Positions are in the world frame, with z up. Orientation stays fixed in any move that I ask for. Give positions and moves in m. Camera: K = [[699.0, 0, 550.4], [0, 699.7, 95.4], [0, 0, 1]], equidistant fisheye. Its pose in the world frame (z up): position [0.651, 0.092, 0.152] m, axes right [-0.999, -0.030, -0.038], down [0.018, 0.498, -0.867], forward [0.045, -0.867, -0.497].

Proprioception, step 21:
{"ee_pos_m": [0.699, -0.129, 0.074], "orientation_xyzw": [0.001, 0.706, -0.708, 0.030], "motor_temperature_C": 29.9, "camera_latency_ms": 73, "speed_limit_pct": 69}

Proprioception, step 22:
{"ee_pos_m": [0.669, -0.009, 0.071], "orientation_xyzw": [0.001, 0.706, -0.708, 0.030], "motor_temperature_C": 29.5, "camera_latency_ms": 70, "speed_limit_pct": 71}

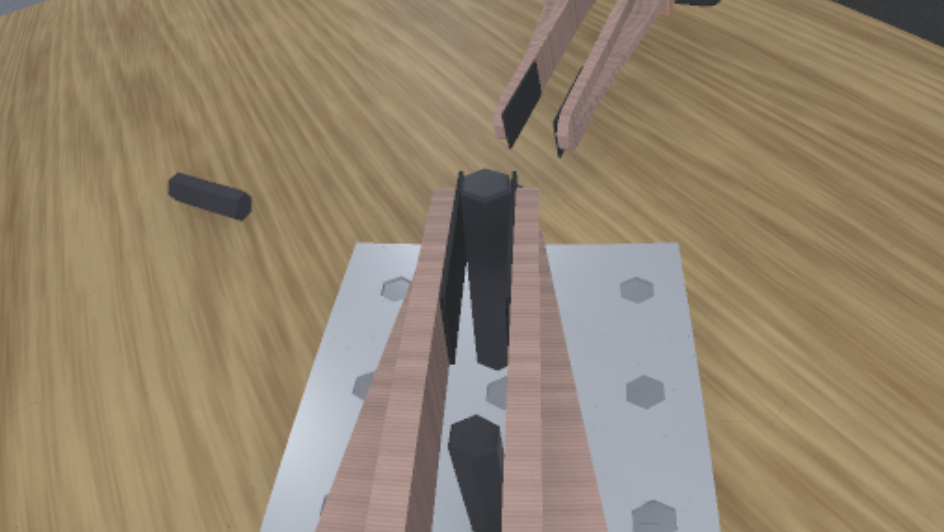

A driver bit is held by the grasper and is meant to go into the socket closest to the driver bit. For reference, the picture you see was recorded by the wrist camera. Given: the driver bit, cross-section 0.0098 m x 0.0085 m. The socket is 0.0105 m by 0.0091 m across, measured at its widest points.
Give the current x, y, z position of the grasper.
[0.669, -0.009, 0.071]

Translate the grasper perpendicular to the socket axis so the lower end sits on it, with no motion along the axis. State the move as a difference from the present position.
[0.000, -0.005, 0.000]

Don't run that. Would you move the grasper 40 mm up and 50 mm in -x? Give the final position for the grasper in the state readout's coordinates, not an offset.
[0.619, -0.009, 0.111]
